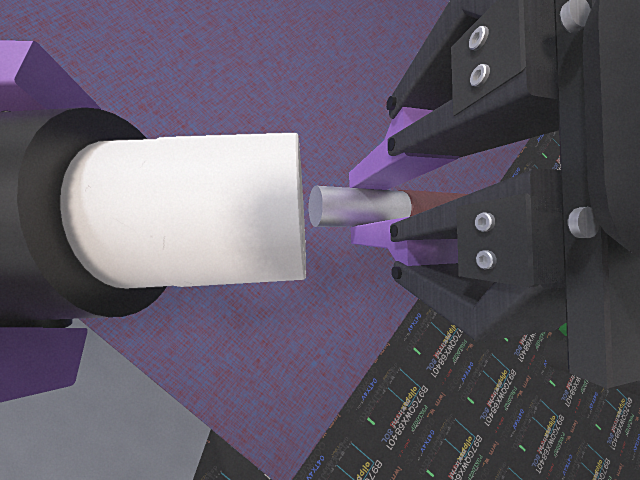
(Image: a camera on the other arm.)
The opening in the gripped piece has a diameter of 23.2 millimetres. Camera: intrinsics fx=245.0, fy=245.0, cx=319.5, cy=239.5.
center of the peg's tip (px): (315, 206)
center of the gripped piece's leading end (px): (302, 208)
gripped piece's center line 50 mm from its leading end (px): (20, 221)
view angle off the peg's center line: 69.9°
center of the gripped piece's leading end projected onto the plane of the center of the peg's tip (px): (430, 212)
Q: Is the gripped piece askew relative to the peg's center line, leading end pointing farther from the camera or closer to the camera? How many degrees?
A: closer, 18.4°
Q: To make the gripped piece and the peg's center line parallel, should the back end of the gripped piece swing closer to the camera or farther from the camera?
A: closer
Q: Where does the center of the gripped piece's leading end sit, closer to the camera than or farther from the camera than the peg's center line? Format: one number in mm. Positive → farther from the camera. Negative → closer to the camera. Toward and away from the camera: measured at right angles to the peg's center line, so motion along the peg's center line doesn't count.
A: -78
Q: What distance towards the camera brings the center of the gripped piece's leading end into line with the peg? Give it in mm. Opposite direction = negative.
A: -78
